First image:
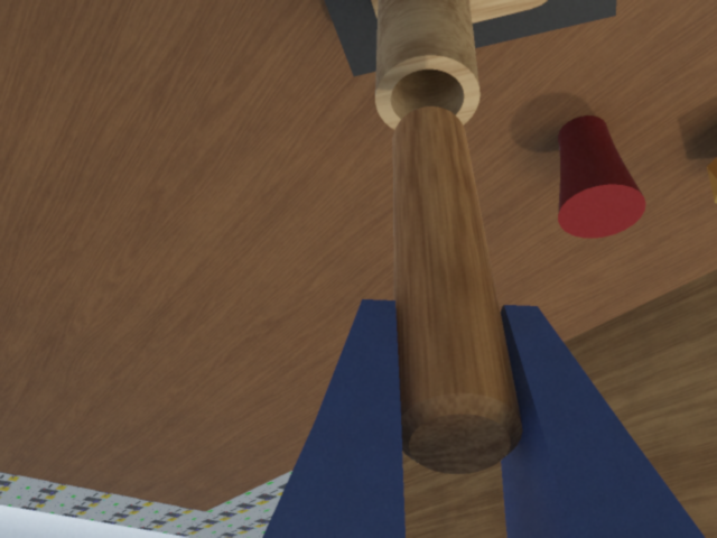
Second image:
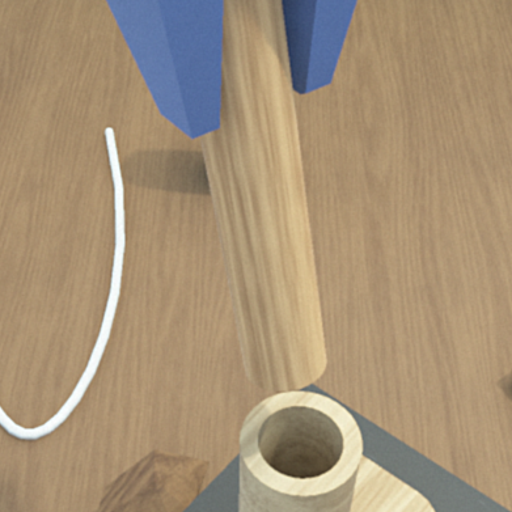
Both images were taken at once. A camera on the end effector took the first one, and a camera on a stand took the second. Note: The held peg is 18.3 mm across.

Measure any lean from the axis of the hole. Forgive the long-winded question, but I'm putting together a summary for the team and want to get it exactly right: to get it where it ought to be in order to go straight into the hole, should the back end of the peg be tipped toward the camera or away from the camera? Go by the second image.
Toward
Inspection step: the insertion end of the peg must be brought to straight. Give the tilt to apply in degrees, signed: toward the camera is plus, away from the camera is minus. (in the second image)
-12°
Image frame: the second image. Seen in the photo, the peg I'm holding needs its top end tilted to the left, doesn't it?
No
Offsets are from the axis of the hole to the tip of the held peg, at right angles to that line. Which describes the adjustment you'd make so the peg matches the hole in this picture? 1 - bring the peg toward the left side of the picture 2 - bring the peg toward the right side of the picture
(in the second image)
2
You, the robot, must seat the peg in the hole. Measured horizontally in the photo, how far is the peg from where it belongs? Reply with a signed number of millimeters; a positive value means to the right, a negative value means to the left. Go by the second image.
-4.6 mm
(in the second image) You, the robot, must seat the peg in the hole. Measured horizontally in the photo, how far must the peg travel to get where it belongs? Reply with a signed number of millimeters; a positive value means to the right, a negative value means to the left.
+4.6 mm
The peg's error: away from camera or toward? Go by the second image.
Away from the camera.
